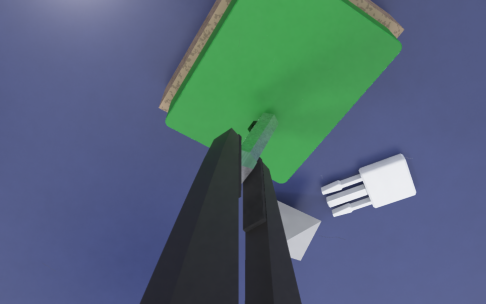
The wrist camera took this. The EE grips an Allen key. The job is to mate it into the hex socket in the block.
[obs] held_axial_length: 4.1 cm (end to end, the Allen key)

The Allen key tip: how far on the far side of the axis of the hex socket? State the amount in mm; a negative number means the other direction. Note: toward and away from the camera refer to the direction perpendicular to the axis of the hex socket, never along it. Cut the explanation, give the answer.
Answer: -4.2
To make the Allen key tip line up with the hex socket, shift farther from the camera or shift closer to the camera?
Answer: Farther
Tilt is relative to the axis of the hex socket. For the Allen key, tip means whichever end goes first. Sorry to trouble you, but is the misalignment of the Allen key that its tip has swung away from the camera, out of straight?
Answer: Yes
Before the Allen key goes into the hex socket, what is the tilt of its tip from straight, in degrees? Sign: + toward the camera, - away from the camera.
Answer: -6°
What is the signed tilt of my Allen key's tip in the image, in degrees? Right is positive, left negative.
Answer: 18°
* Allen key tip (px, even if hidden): (268,121)
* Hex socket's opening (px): (258,129)
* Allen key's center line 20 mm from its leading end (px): (254,144)
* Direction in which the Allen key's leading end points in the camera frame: [0.31, -0.47, 0.82]
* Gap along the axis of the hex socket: 1.3 mm
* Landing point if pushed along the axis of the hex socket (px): (268,119)
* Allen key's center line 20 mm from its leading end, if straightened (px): (271,149)
